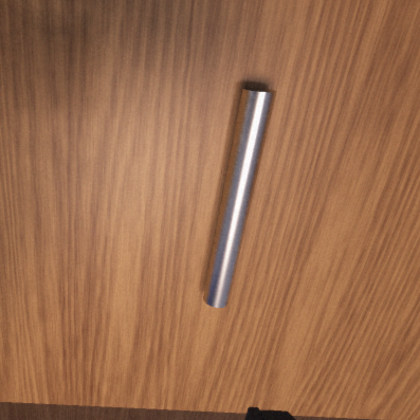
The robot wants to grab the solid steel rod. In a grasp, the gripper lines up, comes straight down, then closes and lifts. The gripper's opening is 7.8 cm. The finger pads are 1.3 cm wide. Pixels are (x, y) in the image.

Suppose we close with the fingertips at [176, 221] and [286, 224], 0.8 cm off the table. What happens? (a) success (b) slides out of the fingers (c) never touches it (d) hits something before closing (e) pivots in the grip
a
